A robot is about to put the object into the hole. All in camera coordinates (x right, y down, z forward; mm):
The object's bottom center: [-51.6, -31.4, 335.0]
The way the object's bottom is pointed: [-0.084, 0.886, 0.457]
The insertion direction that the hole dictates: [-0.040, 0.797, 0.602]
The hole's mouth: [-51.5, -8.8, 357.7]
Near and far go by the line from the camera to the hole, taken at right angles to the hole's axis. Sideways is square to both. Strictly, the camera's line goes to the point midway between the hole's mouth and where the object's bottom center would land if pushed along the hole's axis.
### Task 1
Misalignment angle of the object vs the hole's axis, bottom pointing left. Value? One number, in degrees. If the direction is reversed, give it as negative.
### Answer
4.0
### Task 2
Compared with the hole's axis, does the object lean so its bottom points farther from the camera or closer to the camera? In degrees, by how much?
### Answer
9.2° closer
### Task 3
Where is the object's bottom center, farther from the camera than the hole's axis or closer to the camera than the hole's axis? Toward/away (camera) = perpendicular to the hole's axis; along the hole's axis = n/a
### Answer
closer
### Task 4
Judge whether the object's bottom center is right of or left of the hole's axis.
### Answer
left
